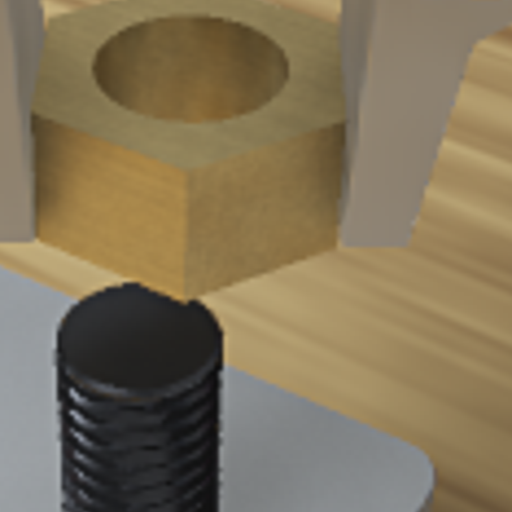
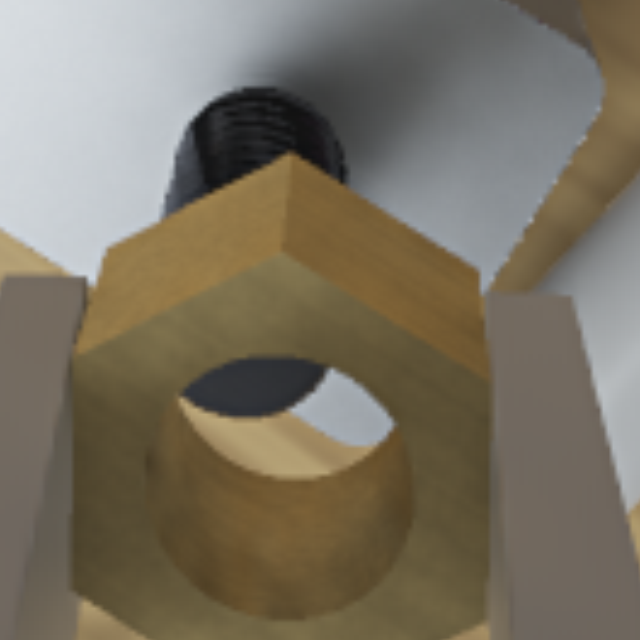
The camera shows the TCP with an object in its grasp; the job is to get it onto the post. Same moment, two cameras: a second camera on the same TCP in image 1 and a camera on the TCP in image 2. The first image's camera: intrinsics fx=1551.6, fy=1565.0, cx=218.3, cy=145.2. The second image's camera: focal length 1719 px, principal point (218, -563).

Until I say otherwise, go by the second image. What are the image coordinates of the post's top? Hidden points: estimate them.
(239, 325)
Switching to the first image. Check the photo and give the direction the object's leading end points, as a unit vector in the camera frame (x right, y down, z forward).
[-0.02, 0.81, 0.58]
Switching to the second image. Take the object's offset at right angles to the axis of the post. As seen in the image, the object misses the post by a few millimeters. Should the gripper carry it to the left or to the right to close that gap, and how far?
To the left, 4 mm
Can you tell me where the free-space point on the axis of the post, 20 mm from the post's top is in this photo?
(216, 494)
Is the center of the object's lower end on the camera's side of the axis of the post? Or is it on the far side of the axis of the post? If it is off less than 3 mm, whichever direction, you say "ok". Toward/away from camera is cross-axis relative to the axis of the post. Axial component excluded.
camera's side
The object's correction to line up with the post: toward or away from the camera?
Away
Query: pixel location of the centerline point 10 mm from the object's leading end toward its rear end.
(281, 451)
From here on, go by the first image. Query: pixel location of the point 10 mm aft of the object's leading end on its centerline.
(190, 101)
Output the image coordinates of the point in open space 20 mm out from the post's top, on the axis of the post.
(137, 156)
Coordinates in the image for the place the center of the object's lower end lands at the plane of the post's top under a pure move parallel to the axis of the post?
(187, 300)
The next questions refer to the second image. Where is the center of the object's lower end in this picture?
(289, 361)
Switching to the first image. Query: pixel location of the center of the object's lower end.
(189, 194)
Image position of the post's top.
(139, 333)
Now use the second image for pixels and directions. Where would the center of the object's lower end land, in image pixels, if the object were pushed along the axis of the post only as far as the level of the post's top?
(297, 267)
